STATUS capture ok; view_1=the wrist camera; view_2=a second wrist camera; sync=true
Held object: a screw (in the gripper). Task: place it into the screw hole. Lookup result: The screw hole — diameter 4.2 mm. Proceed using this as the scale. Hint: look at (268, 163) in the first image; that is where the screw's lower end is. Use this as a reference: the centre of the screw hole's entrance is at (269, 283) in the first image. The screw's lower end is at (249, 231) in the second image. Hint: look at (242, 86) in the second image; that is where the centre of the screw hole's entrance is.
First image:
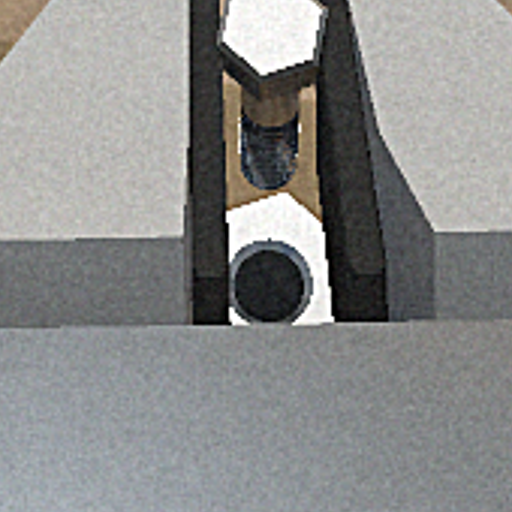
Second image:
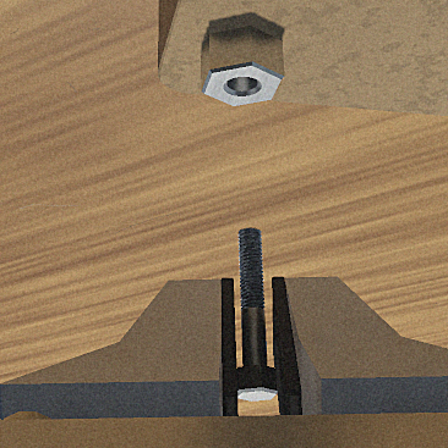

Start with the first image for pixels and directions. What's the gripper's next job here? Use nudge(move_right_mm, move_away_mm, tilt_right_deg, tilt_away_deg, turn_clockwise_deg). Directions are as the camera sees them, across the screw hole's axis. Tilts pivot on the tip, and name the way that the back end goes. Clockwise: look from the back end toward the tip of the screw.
nudge(0.2, -0.5, 0, 0, 0)
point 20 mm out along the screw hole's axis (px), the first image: (272, 178)
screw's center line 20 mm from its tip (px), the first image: (272, 26)
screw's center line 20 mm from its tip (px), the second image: (256, 394)
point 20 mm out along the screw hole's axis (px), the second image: (247, 223)
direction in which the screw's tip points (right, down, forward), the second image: [-0.01, -0.84, 0.54]
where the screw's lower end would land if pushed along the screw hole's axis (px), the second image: (244, 88)
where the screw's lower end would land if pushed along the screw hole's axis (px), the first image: (265, 275)
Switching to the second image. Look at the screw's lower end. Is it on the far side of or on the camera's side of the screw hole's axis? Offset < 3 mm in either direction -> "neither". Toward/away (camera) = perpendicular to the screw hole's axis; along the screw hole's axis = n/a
neither
